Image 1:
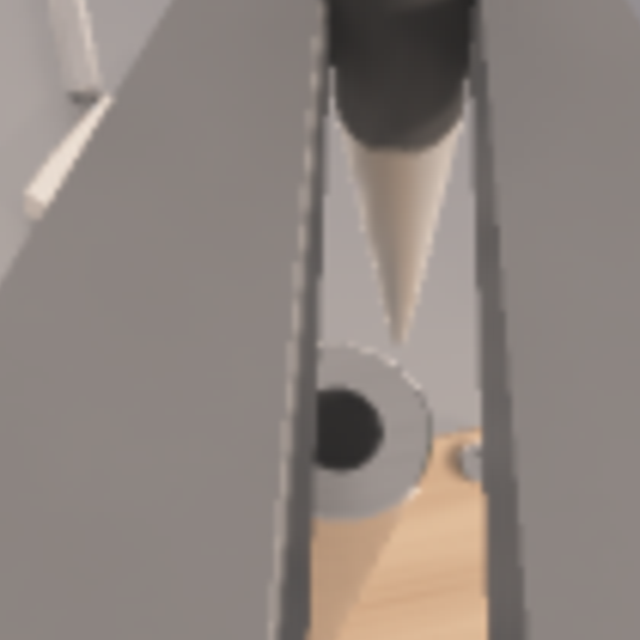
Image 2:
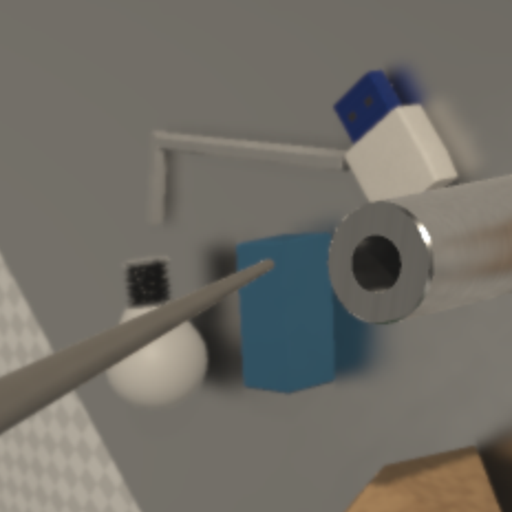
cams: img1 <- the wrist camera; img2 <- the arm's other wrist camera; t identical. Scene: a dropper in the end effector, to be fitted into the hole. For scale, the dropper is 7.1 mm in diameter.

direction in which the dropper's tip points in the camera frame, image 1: [-0.01, 0.47, 0.88]
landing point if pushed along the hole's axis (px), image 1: (367, 412)
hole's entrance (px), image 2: (375, 264)
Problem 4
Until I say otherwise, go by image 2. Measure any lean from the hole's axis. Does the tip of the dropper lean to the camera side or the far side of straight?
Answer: It leans to the far side, by 2°.
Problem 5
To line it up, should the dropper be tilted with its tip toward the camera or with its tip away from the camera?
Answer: Tilt it 2° with its tip toward the camera.
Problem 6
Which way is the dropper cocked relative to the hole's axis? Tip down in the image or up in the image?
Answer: up
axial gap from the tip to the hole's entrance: 18 mm
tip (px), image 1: (398, 335)
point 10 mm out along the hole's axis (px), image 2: (320, 276)
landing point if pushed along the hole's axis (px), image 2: (372, 242)
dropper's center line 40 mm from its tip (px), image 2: (32, 388)
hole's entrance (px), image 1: (338, 429)
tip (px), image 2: (269, 264)
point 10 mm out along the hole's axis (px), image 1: (353, 389)
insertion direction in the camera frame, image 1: [-0.16, 0.59, 0.79]
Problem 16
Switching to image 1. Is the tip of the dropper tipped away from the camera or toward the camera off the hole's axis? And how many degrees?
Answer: away, 11 degrees
